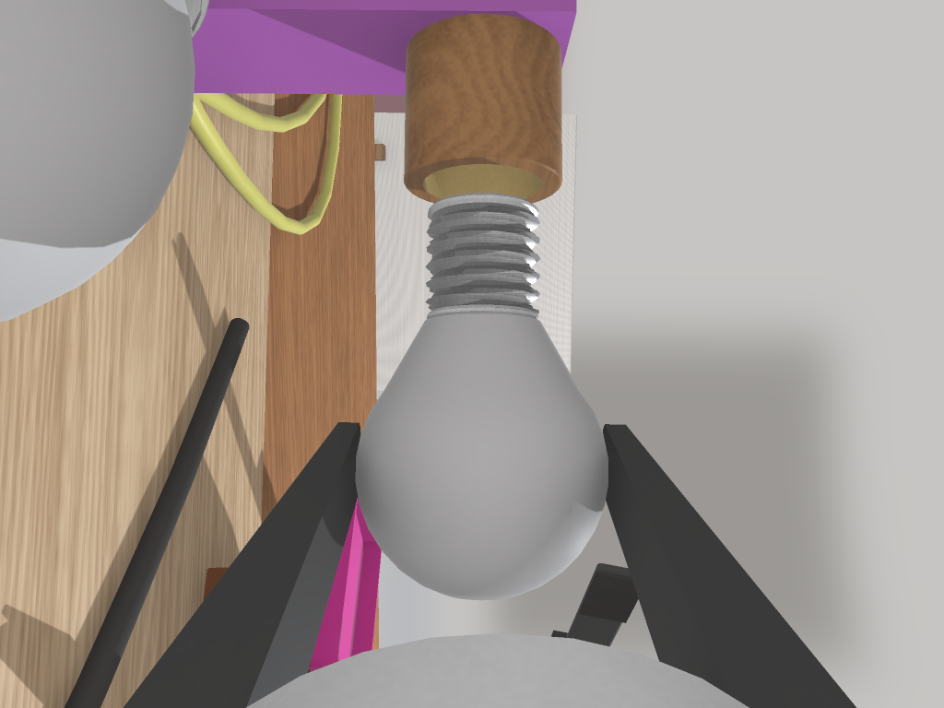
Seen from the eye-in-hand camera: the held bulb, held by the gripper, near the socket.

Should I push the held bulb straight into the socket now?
Yes. It's lined up and straight, so guide it straight in.
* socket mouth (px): (482, 185)
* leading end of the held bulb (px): (483, 209)
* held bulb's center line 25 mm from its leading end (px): (482, 318)
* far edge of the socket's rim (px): (482, 204)
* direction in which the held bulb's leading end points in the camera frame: [0.01, -1.00, 0.10]
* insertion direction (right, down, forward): [0.01, -1.00, 0.10]
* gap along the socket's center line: 6 mm
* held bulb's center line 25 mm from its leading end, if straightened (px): (482, 318)
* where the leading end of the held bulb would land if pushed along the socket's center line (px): (483, 185)
